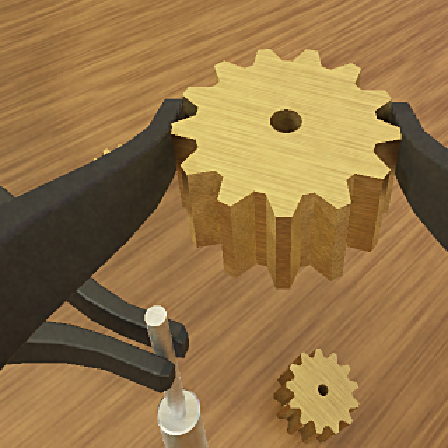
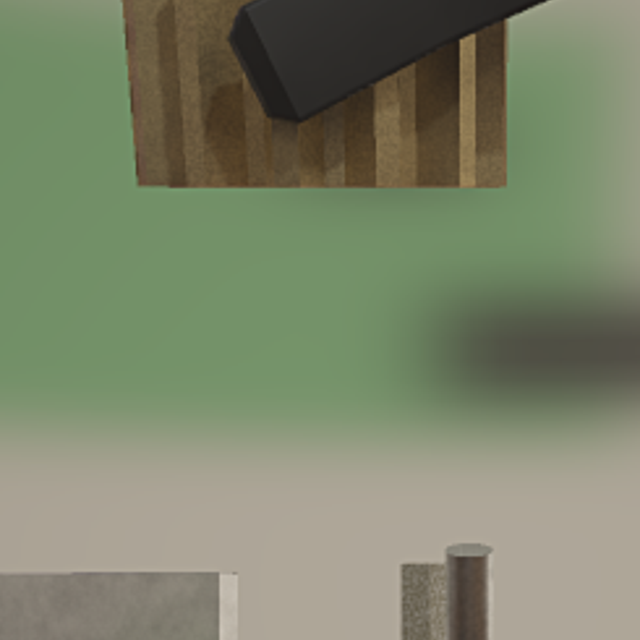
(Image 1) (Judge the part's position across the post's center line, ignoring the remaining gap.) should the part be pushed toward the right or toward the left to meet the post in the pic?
toward the left
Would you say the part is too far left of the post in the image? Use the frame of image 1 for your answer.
No
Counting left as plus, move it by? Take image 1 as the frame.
31.1 mm
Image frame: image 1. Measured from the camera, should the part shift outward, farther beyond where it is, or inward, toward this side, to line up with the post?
Inward
